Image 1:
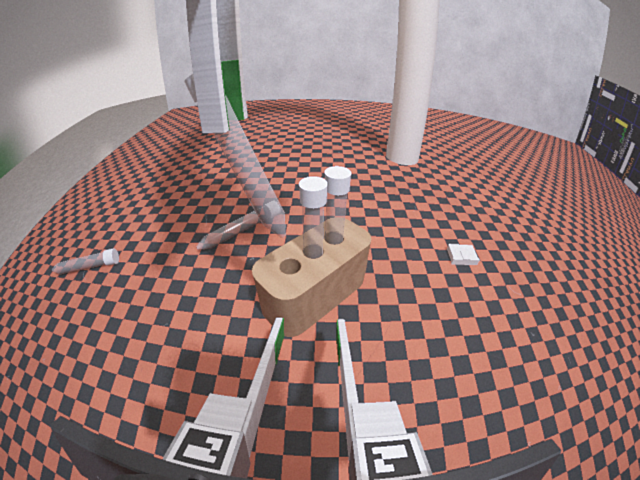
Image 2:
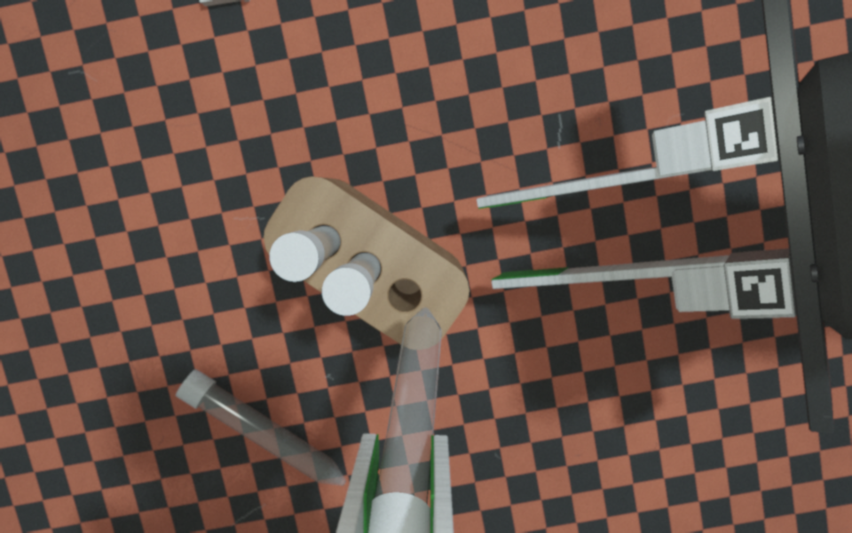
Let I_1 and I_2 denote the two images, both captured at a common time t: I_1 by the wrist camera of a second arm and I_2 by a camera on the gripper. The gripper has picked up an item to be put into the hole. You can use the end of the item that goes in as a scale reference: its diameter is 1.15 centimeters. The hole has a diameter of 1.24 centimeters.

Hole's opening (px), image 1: [290, 265]
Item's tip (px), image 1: [283, 236]
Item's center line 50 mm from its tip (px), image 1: [233, 141]
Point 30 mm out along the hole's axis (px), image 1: [286, 224]
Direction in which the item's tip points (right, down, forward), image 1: [0.37, 0.78, 0.50]
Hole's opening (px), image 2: [404, 295]
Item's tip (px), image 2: [425, 311]
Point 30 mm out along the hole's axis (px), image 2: [400, 313]
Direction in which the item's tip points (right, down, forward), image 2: [0.07, -0.53, 0.84]
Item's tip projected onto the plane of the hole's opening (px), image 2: [426, 294]
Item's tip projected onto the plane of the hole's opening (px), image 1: [287, 276]

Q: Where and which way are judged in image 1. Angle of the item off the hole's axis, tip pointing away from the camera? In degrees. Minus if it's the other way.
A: -13

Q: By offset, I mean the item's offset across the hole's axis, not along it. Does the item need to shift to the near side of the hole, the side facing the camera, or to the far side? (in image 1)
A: far

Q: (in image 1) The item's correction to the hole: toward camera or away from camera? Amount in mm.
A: Away from camera, 8 mm.

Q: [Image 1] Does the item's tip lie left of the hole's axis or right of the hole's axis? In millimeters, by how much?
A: Left, 2 mm

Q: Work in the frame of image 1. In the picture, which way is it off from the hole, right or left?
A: left

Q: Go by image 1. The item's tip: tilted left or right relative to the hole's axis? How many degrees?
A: Right, 21°

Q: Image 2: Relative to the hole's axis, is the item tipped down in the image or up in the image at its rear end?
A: Down
